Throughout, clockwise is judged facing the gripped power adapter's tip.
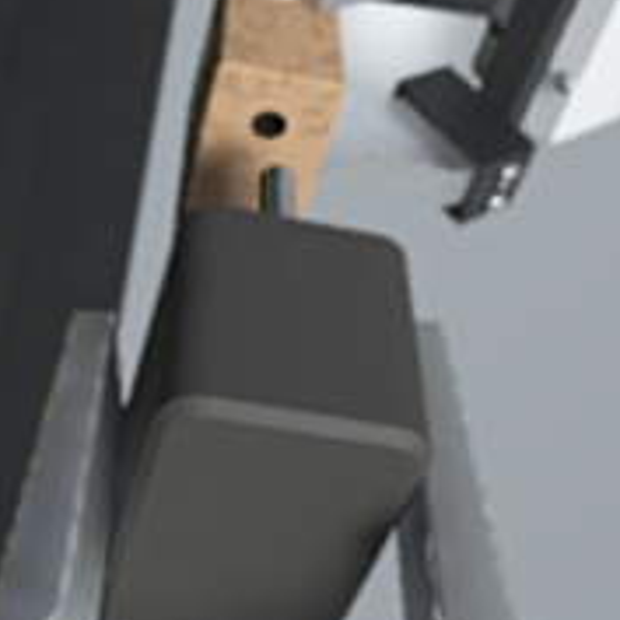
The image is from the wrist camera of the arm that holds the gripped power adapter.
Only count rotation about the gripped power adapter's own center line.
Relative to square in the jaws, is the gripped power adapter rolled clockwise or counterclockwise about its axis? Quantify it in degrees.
13° counterclockwise
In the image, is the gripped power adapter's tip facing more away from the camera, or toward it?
away
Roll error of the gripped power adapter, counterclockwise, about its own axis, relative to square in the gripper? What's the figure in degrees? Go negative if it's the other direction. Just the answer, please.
+13
